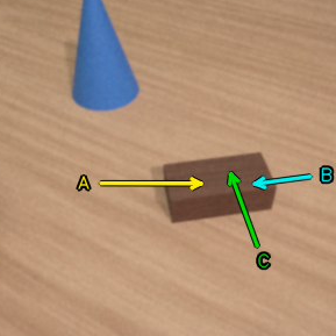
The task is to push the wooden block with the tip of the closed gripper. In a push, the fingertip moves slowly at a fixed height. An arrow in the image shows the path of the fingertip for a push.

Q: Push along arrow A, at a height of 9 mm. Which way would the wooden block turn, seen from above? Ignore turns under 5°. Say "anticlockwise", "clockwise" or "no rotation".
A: no rotation

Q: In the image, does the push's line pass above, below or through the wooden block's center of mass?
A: Through it

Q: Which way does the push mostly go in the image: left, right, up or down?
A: right

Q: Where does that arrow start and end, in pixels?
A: From (101, 183) to (200, 183)
